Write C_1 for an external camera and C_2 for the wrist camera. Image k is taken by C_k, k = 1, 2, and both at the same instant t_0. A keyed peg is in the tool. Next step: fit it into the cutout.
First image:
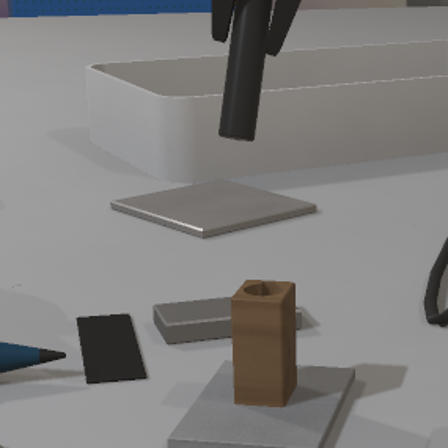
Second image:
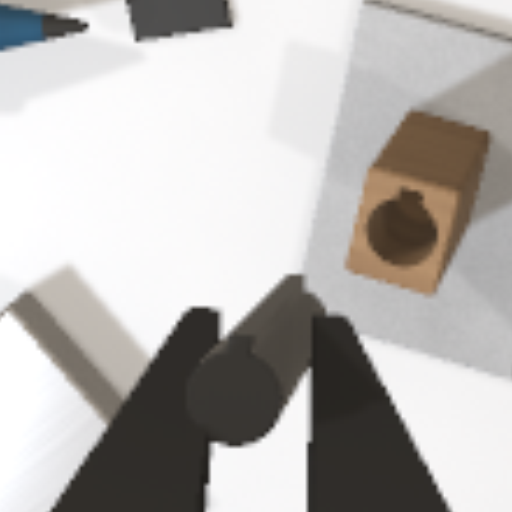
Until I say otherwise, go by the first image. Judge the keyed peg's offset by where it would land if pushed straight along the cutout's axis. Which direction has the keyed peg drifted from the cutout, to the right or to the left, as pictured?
It has drifted to the left.
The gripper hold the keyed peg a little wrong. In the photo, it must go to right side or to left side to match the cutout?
Right side
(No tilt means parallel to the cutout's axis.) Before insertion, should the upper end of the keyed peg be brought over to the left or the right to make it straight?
left
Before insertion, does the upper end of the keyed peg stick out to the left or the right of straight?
right
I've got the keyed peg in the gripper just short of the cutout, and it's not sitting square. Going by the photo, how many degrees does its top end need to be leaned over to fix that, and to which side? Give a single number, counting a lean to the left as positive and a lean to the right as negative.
9°
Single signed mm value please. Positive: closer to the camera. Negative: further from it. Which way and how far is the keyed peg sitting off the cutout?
-1.8
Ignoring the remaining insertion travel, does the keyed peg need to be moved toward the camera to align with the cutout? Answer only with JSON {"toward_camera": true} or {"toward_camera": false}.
{"toward_camera": true}
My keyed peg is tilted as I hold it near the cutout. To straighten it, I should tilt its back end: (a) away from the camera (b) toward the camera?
b
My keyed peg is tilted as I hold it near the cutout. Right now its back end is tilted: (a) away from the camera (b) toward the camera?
a
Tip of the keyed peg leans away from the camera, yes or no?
No
